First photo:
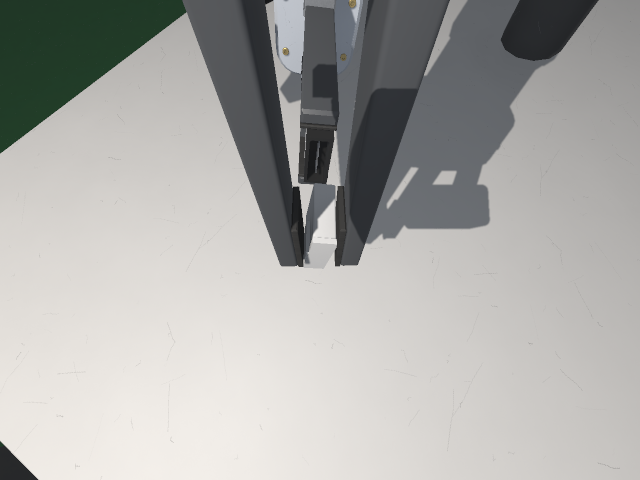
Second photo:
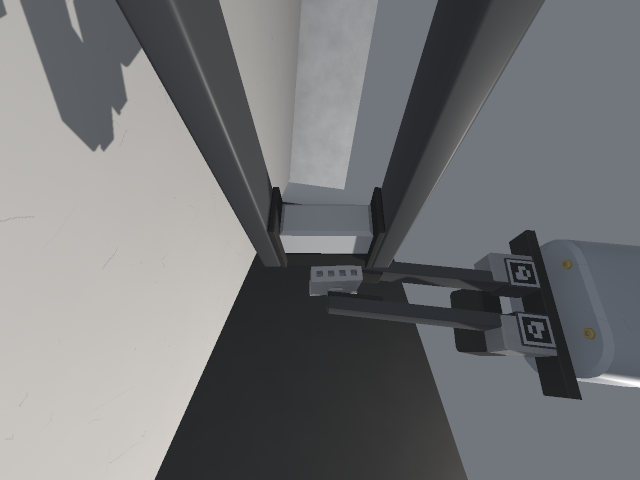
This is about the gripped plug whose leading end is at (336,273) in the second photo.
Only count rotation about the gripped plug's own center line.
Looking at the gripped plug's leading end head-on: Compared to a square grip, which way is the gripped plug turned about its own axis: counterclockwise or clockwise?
counterclockwise
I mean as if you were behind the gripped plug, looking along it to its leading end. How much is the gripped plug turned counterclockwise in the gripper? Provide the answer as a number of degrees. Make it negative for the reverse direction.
-10
